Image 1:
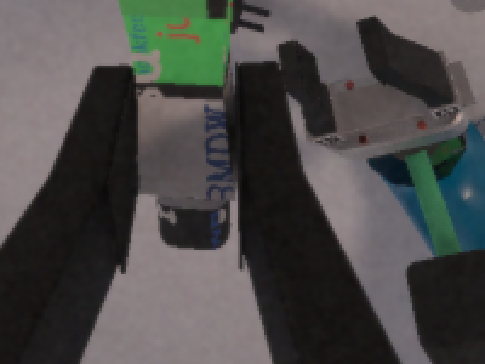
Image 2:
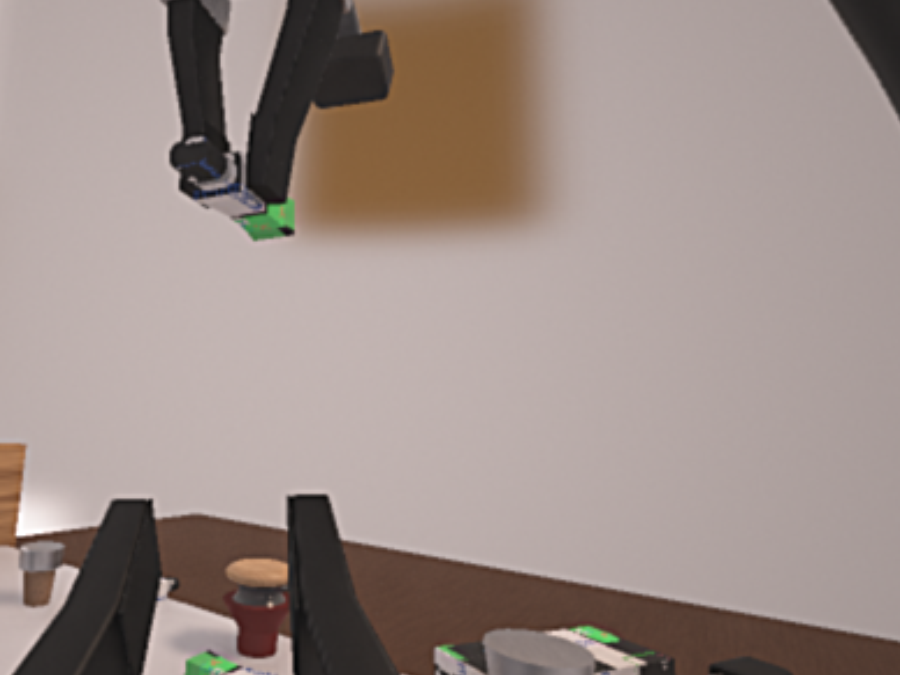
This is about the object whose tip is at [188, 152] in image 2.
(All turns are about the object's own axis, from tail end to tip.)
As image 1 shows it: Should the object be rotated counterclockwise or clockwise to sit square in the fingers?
counterclockwise
